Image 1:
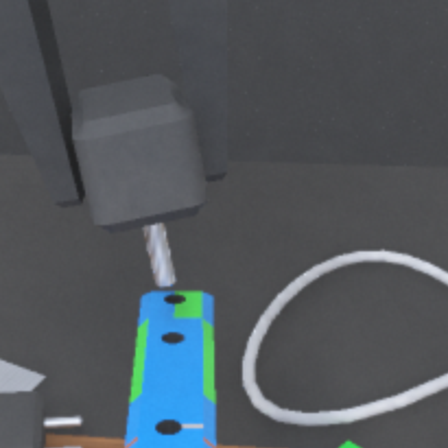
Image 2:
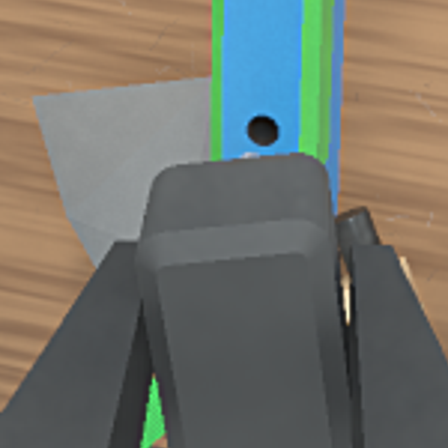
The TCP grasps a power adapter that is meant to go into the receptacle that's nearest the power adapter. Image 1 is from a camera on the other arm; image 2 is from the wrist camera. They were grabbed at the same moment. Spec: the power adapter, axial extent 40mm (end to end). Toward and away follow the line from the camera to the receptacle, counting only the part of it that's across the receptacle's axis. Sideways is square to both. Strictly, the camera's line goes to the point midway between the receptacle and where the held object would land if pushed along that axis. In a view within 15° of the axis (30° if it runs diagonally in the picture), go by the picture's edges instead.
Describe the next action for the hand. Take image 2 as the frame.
Swing the power adapter's back end 11 deg left, pivoting on its tip. Roll it 8 deg clockwise, as seen from its back end. Shift the power adapter 2 mm left and 1 mm away from the camera. Then push it straight in.
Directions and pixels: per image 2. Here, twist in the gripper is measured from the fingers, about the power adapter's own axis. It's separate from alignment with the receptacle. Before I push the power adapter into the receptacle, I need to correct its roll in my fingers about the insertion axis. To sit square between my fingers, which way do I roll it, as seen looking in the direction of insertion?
Clockwise
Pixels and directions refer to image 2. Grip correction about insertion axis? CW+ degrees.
+8°
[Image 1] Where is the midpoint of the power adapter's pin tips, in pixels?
[162, 269]
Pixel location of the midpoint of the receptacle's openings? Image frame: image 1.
[174, 317]
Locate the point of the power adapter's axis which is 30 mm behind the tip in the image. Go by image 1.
[134, 141]
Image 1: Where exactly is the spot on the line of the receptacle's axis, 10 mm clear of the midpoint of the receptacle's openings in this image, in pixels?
[173, 279]
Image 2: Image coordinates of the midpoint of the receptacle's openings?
[262, 185]
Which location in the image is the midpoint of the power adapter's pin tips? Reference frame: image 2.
[260, 219]
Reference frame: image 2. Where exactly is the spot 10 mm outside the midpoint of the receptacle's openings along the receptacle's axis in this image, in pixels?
[248, 212]
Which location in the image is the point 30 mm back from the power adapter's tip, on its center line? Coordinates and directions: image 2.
[252, 334]
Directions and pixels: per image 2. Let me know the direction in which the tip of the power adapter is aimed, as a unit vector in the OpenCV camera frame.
[-0.01, -0.34, 0.94]
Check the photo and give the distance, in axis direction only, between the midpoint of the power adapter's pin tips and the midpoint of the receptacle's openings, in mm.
13 mm
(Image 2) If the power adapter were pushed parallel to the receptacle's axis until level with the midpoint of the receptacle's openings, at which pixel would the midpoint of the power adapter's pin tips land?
[277, 185]
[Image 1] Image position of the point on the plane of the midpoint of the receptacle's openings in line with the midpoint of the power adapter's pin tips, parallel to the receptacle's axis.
[163, 318]
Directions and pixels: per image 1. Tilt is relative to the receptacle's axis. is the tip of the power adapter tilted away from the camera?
no
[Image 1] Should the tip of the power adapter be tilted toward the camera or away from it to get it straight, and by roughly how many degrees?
Away from the camera, 5°
